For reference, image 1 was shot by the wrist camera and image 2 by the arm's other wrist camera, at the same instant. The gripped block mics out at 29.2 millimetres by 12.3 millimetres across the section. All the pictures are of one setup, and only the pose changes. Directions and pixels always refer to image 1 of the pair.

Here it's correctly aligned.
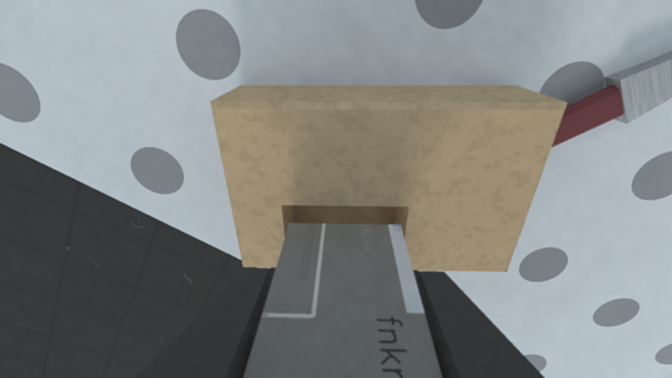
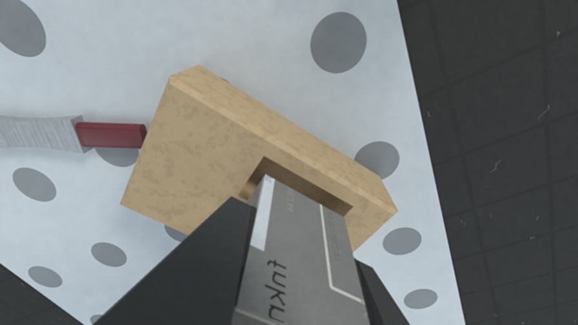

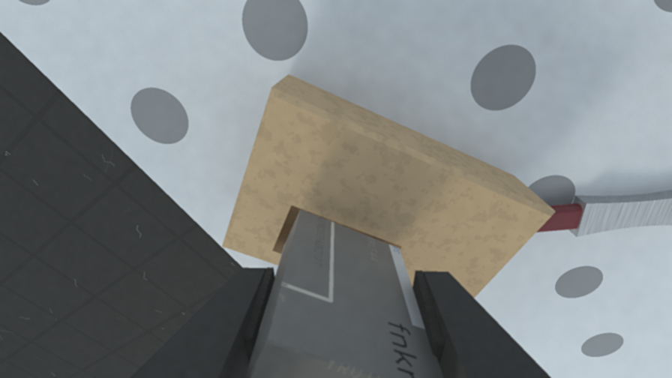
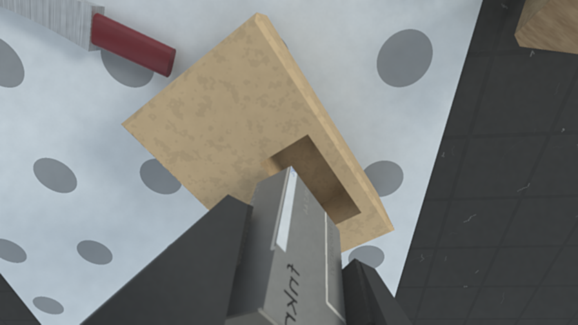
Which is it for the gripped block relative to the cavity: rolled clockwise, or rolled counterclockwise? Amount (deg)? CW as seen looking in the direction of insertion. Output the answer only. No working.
clockwise, 1°
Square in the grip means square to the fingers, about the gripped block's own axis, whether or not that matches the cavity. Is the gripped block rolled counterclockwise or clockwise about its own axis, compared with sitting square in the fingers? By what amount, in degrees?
clockwise, 24°
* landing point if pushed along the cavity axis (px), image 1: (341, 235)
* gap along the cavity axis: 5.2 mm

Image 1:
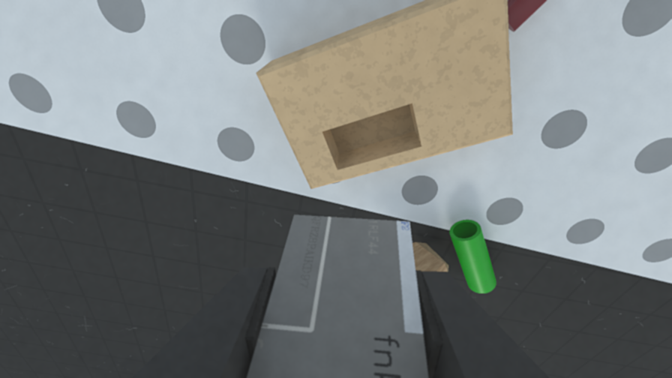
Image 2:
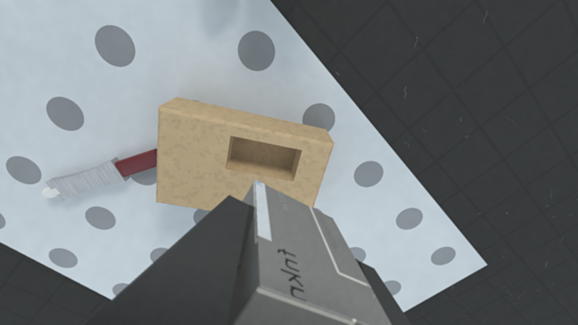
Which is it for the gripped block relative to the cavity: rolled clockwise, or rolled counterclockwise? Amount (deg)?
clockwise, 19°
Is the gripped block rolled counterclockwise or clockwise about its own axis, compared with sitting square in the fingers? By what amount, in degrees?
0°
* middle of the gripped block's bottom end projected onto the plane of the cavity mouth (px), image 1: (352, 154)
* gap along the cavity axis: 47.1 mm

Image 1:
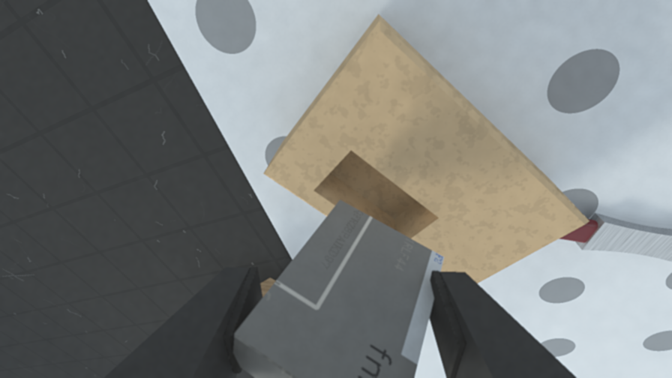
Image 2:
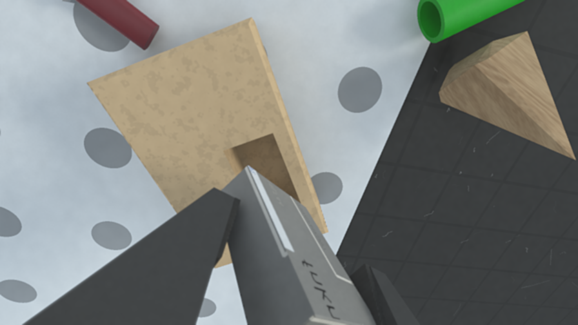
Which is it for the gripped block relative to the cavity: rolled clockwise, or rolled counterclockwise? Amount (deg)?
counterclockwise, 21°
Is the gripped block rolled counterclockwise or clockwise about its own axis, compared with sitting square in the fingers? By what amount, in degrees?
clockwise, 17°
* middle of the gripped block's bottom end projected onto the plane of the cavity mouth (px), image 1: (380, 208)
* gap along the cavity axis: 14.2 mm

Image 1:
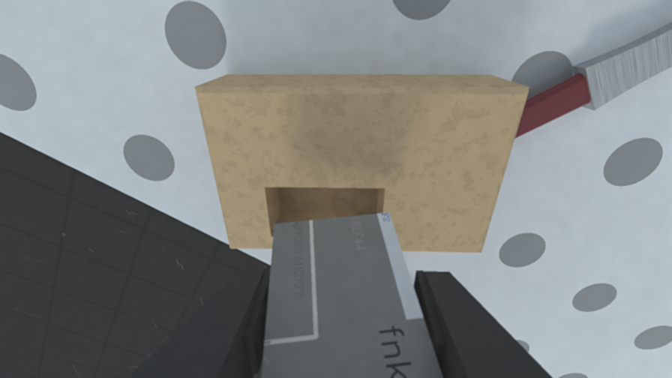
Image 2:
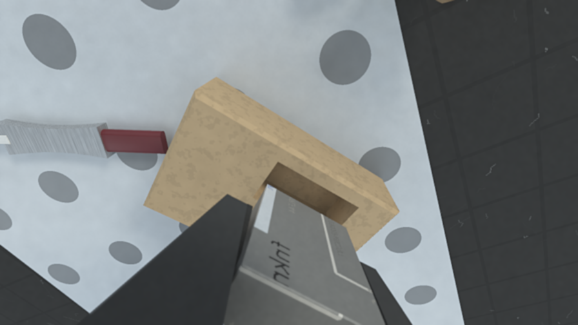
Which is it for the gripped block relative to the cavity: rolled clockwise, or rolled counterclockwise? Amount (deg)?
counterclockwise, 3°
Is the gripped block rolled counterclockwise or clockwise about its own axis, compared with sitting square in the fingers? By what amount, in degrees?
counterclockwise, 2°
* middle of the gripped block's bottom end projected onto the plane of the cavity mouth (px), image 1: (334, 211)
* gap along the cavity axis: 10.9 mm

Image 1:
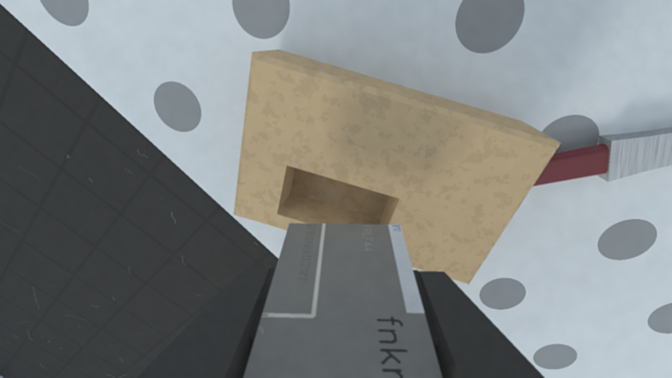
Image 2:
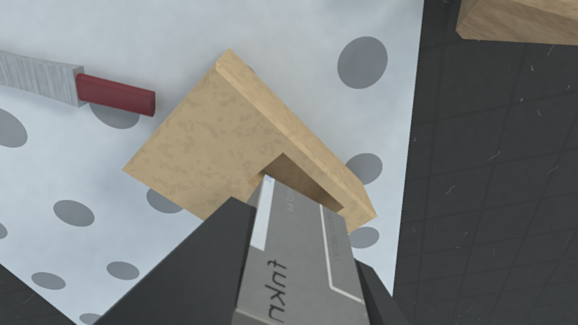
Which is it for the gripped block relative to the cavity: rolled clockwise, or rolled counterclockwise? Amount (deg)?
counterclockwise, 15°
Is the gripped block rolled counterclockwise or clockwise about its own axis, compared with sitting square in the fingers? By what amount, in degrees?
0°
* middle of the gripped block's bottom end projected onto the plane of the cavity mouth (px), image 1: (348, 217)
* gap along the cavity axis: 12.8 mm
